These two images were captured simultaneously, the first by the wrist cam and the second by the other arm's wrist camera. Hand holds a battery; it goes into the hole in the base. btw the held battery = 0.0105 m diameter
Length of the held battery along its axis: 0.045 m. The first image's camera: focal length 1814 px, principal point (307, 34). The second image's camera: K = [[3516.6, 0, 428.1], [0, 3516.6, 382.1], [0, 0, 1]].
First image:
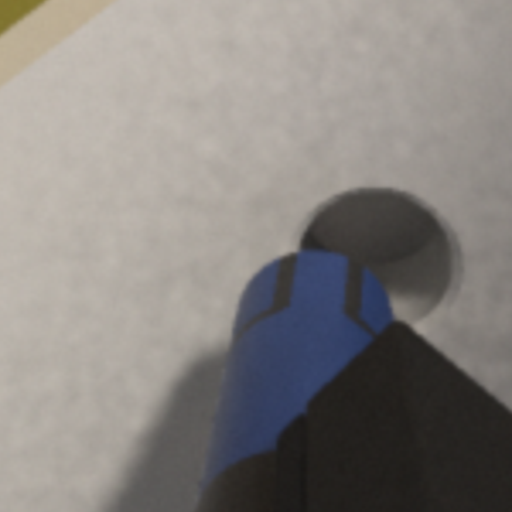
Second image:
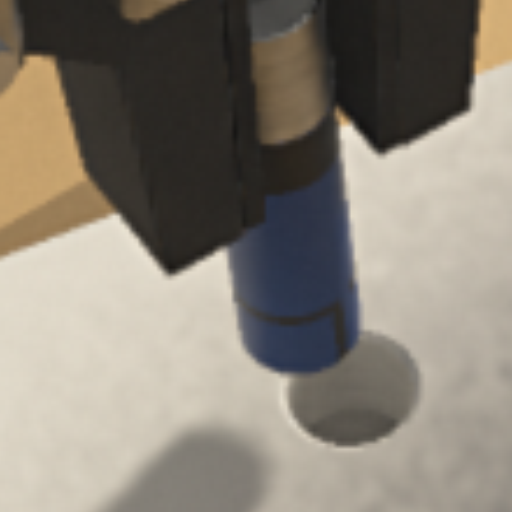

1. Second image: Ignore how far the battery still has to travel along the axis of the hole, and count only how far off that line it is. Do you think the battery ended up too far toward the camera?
No
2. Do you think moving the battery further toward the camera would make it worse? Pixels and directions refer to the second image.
No
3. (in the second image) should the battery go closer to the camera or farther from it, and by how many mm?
closer to the camera, 1.3 mm
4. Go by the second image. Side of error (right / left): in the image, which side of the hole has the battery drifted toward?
Left
